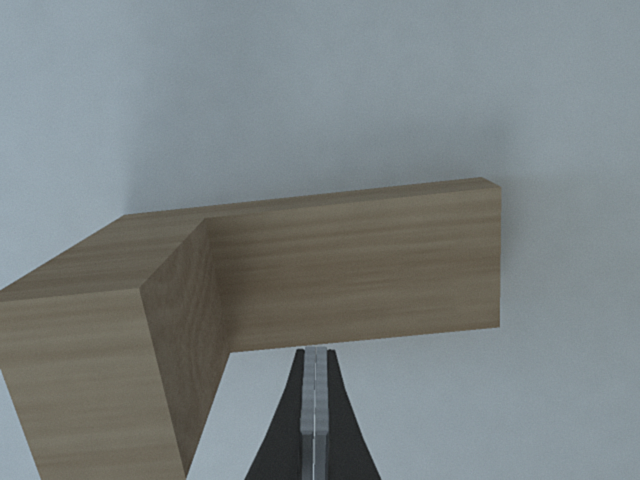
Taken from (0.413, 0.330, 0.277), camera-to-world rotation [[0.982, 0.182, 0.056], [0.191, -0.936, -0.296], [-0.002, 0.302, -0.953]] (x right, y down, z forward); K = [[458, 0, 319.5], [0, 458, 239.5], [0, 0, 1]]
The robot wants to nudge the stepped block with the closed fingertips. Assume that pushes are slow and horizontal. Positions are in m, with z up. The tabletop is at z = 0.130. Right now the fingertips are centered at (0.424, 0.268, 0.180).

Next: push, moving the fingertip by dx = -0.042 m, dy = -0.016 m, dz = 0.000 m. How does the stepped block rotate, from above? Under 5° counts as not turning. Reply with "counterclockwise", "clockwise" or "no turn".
clockwise

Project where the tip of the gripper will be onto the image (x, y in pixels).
(136, 393)
